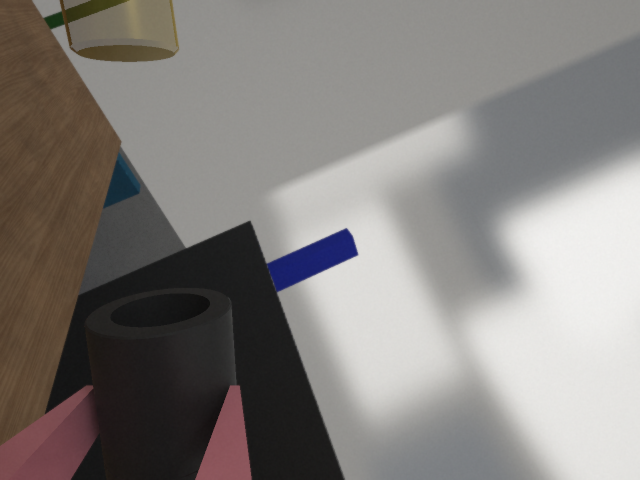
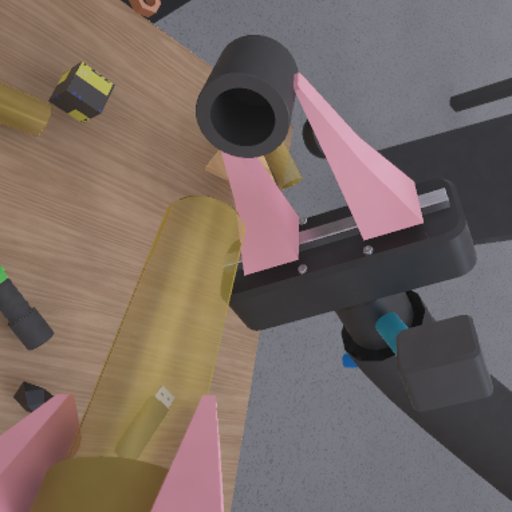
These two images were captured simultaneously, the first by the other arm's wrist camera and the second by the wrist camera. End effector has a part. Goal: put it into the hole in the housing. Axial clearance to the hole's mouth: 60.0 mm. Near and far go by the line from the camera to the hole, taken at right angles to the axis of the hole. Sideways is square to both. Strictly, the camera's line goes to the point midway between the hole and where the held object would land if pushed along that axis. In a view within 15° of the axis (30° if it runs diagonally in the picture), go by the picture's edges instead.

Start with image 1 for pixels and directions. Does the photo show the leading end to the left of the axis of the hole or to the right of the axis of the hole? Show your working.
Leading end at [128, 54], hole at [162, 308]
Gap along the axis ≈ 60.0 mm
Pushed straight in, it lands at [154, 310]
Its miss has a component of 7.8 px to the left
Scale that way ≈ 4.3 px/mm
Offset = 7.8 / 4.3 = 1.8 mm
=> Left

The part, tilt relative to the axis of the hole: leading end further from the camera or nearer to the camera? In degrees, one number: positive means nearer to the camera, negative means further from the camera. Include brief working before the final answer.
Leading end at [128, 54]
10 mm back along its center line: [119, 3]
If it were straight, that would be at [122, 4]
The difference has a component of 1.0 px nearer to the camera
At about 1.7 px/mm, that's 1.0 / 1.7 = 0.6 mm
Its rear end leans asin(0.6 / 10) = 3° that way, so its leading end points further from the camera
=> -3

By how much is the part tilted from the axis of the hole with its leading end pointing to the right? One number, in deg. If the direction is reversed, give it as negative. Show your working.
Leading end at [128, 54]
10 mm back along its center line: [119, 3]
If it were straight, that would be at [122, 4]
The difference has a component of 3.8 px to the left
At about 5.18 px/mm, that's 3.8 / 5.18 = 0.7 mm
Its rear end leans asin(0.7 / 10) = 4° that way, so its leading end points to the right
=> 4

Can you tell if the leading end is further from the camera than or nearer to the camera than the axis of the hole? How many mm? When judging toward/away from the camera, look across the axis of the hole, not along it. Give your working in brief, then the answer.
Image 1: leading end at [128, 54], hole at [162, 308]
Image 2: leading end at [205, 223], hole at [242, 118]
Let g be the gap along the axis, d the offset away from image 1's camera, and s the offset to the right in image 1
s ≈ -1.8 mm
In image 1 it looks 56.5 mm out along the axis: 0.95 g + 0.33 d = 56.5
In image 2 it looks -0.1 mm across the axis (right is positive): -0.92 d + 0.39 s = -0.1
Solving: g = 59.7 mm, d = -0.7 mm
=> Nearer, 0.7 mm

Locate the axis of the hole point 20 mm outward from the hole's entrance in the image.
[154, 230]

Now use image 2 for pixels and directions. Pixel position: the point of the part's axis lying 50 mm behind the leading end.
[153, 391]

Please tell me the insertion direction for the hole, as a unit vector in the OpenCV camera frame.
[0.01, -0.59, 0.81]

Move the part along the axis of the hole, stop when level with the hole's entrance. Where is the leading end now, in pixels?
[241, 122]

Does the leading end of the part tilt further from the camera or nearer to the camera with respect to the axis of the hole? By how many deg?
Nearer, 5°
